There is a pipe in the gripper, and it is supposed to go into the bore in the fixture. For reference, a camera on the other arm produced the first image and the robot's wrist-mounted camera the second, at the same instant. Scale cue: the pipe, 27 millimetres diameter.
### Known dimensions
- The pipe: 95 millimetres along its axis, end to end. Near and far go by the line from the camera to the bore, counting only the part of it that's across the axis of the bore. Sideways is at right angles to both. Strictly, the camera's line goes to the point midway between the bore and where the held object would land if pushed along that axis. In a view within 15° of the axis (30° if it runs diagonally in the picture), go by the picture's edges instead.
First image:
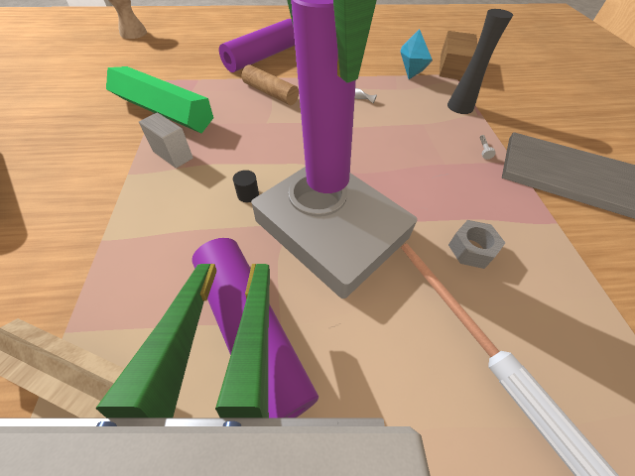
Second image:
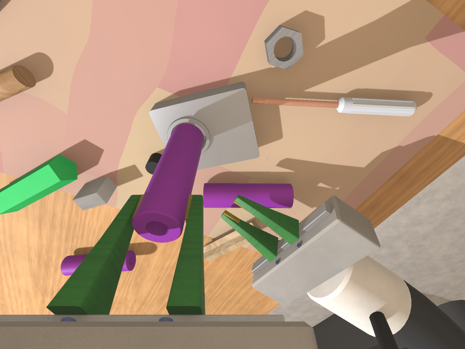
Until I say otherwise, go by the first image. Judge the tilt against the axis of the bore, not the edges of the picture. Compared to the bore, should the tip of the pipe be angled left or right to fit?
Left.
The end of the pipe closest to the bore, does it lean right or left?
It leans right.
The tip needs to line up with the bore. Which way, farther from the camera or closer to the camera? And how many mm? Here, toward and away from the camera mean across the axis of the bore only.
closer, 2 mm
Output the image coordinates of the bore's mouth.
(317, 191)
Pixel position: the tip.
(327, 178)
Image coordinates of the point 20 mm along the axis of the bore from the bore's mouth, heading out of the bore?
(318, 167)
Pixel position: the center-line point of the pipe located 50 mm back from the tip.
(327, 102)
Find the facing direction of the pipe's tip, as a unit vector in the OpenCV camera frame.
[0.04, 0.59, 0.80]
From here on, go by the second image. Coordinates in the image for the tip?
(188, 137)
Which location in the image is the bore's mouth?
(188, 138)
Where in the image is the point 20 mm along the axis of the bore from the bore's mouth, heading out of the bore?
(185, 150)
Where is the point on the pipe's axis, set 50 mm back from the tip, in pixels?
(175, 175)
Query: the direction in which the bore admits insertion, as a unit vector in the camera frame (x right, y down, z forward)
[0.00, -0.60, 0.80]
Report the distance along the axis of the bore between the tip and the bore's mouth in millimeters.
10 mm
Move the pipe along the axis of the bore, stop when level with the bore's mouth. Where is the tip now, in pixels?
(189, 132)
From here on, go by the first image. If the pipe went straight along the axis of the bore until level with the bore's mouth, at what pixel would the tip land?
(327, 189)
